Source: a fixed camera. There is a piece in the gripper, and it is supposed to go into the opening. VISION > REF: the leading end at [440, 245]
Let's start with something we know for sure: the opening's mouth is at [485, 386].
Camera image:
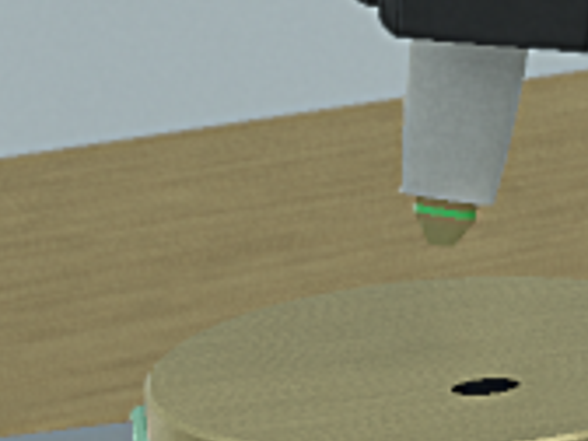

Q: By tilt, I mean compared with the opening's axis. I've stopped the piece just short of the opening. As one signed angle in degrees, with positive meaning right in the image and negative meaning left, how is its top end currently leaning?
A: 11.3°

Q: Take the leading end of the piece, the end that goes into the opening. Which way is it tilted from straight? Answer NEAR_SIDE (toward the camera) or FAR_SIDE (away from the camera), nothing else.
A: NEAR_SIDE

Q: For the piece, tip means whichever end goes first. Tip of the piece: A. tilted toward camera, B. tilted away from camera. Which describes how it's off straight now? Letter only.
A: A

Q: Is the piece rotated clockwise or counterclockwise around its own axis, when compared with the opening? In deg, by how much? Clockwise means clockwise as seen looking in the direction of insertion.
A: 20.6 deg clockwise

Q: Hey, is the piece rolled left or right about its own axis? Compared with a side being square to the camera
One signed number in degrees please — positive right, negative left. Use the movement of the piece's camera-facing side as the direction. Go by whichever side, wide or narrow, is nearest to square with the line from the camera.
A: -9.7

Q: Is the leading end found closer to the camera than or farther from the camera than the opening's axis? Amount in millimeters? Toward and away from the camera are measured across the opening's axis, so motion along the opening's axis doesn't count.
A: 1.6 mm farther

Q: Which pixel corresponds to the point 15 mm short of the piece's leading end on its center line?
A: [460, 111]

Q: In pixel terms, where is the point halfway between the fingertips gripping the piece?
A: [465, 21]

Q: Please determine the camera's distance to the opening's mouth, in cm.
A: 28.7 cm

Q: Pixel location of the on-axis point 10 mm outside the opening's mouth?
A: [480, 300]

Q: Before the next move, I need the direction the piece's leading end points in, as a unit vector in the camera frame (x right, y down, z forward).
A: [-0.14, 0.99, 0.00]

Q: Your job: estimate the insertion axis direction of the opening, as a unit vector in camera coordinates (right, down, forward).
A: [0.03, 0.98, 0.19]

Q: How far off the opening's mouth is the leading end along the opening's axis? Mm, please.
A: 16.2 mm

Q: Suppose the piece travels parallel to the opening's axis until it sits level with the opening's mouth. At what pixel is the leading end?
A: [448, 384]

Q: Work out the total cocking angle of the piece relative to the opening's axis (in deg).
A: 14.8
